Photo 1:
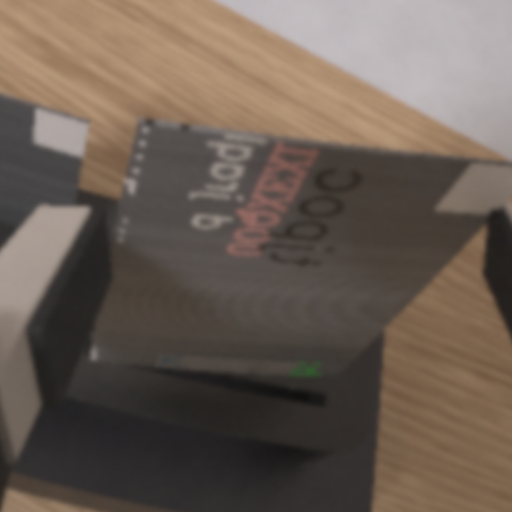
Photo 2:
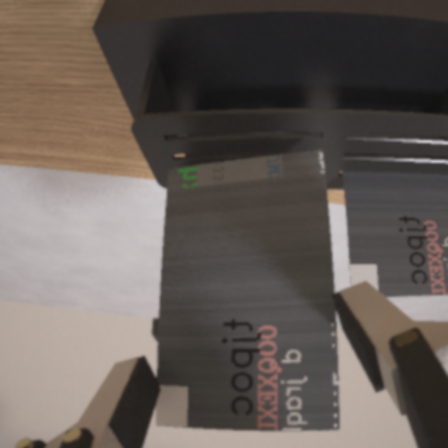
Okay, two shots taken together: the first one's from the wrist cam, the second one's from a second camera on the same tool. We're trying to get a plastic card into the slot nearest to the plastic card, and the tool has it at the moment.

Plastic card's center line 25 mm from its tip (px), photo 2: (243, 228)
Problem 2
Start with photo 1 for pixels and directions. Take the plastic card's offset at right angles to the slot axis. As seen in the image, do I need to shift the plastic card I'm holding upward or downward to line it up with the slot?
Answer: upward
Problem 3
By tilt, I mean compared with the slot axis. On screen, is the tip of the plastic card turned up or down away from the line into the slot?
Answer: down
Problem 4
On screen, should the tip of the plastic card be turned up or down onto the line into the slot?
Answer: up
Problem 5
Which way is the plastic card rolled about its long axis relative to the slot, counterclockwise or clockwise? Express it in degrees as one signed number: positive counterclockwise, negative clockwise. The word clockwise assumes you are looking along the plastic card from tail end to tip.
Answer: 9
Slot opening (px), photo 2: (242, 135)
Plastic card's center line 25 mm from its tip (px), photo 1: (242, 328)
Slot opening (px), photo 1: (209, 376)
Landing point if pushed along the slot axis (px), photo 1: (204, 382)
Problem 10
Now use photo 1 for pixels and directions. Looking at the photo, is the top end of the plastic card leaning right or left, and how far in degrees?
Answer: Left, 2°
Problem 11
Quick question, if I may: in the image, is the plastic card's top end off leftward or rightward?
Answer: It is off 2° leftward.
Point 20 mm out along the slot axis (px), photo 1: (230, 352)
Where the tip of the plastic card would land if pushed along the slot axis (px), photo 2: (244, 133)
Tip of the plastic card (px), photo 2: (243, 159)
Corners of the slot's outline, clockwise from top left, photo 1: (89, 340), (326, 393), (325, 406), (86, 353)
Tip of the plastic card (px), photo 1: (215, 369)
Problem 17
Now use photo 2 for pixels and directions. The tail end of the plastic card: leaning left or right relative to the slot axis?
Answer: Right
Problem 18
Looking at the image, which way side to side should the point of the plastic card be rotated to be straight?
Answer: Right
